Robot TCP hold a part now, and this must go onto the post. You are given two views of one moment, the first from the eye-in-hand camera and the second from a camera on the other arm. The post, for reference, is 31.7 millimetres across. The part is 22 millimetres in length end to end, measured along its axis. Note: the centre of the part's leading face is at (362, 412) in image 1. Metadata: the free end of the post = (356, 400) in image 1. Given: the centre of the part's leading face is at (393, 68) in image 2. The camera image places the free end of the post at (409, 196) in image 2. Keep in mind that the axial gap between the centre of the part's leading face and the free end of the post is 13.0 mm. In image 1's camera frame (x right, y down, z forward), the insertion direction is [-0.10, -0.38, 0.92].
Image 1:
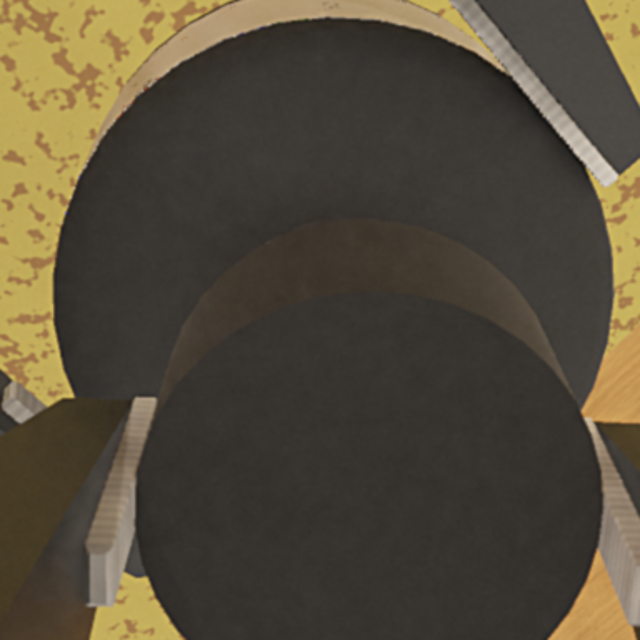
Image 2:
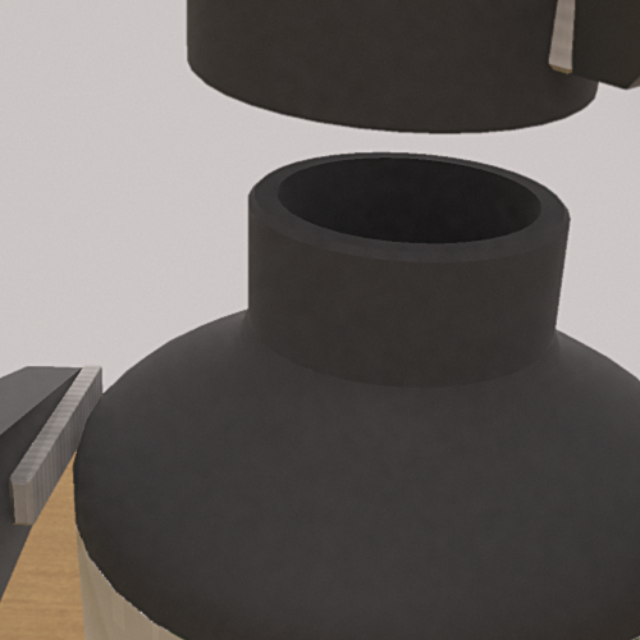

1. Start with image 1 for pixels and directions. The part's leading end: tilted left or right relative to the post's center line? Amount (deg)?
Right, 3°
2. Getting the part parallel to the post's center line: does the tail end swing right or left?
Right
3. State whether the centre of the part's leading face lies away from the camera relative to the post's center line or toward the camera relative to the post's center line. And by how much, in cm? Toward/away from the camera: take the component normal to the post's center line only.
Toward, 0.42 cm
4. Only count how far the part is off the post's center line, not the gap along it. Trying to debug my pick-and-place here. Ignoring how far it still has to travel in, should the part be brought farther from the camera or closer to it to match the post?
Farther
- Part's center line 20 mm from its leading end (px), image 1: (369, 504)
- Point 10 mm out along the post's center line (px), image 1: (364, 440)
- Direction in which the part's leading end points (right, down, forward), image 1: [-0.05, -0.35, 0.93]
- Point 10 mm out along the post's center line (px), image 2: (416, 94)
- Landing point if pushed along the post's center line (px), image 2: (385, 206)
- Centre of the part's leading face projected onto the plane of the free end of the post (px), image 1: (352, 362)
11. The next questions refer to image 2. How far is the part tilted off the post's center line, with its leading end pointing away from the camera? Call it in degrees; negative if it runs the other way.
3
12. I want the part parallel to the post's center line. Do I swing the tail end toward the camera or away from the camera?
Away
